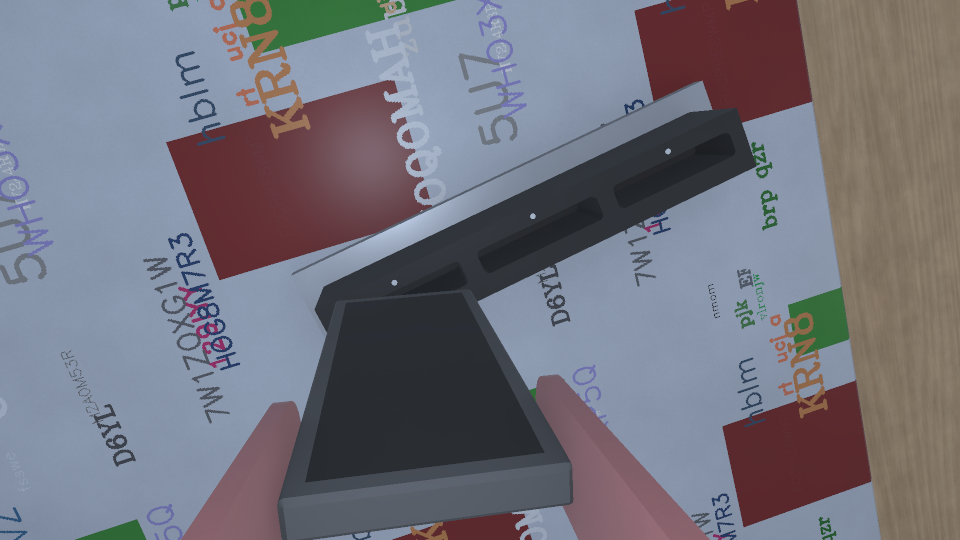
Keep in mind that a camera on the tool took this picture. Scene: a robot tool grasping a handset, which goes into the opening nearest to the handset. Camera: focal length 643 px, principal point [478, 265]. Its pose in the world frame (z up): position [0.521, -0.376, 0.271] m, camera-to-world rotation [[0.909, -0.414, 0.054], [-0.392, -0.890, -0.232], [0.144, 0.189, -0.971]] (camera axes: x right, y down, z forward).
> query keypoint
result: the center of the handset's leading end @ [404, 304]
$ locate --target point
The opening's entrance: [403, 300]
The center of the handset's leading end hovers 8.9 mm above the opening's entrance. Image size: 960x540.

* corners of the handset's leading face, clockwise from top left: [338, 303], [468, 291], [468, 306], [340, 318]
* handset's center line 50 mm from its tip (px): [411, 350]
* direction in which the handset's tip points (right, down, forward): [-0.14, -0.19, 0.97]
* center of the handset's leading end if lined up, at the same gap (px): [404, 306]
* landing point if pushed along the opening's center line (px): [404, 298]
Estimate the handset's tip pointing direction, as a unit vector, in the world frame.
[0.00, 0.00, -1.00]
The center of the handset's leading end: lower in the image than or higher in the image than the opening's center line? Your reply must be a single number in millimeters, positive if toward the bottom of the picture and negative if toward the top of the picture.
-1
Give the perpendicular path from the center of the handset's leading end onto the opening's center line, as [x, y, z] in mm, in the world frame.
[-0.5, -0.6, 0.0]
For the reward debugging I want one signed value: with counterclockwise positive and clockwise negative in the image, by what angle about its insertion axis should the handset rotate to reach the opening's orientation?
21°
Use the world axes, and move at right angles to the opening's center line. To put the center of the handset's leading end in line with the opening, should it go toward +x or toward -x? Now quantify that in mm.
0 mm
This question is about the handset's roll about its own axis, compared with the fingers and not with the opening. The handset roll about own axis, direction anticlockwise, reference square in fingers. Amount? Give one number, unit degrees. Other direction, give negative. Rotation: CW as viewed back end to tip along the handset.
0
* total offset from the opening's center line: 1 mm
